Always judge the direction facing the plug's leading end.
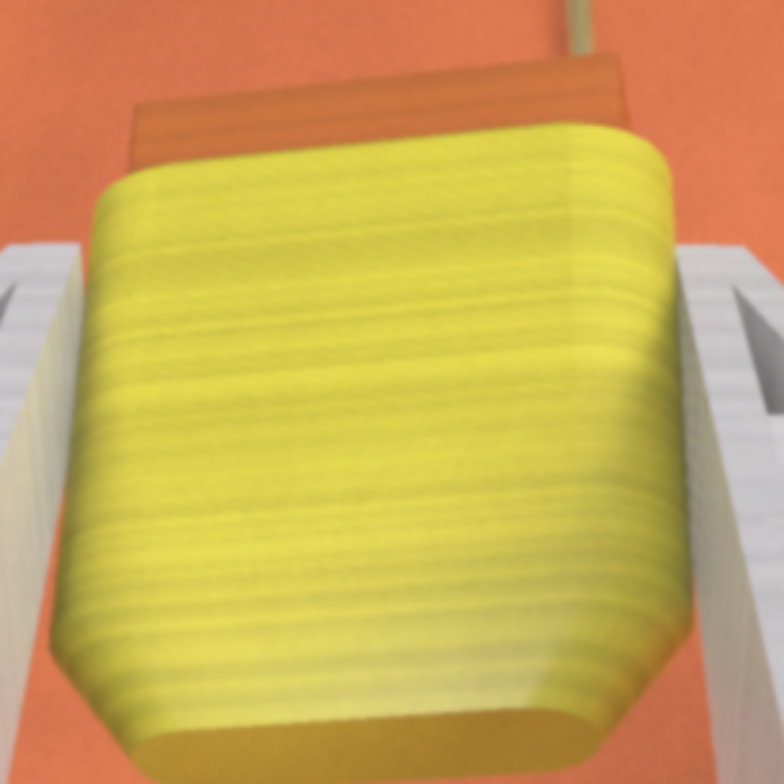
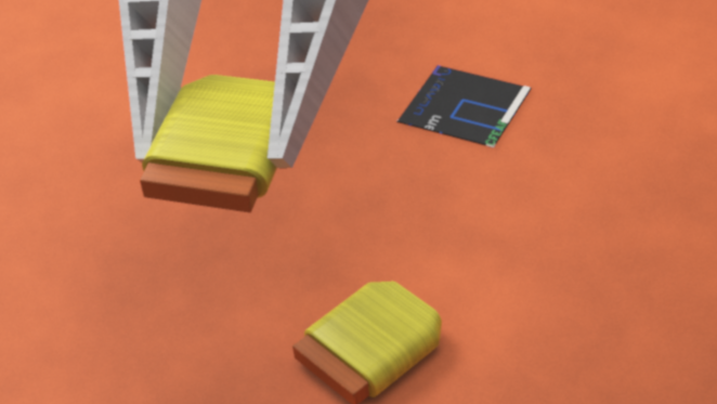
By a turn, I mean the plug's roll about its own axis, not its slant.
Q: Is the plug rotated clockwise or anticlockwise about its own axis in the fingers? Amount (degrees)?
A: clockwise, 10.1°
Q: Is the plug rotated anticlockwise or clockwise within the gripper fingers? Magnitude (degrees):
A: clockwise, 10.1°
